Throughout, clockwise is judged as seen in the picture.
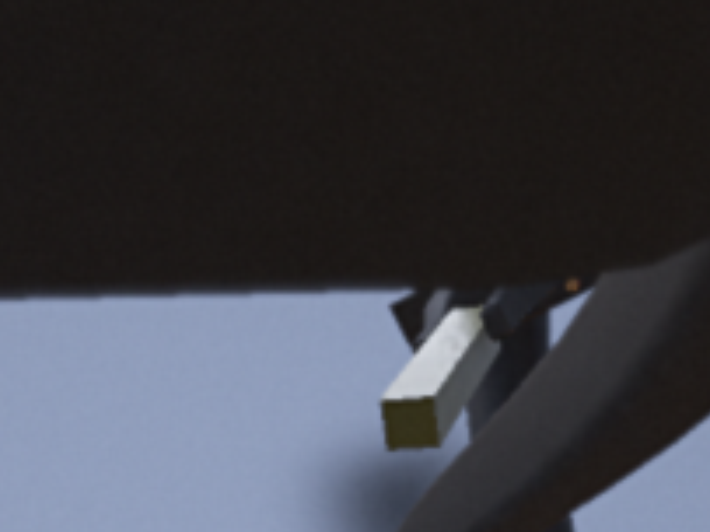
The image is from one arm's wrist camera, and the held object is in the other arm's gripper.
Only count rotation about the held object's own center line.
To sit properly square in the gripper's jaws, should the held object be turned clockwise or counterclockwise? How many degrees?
Counterclockwise, 20°
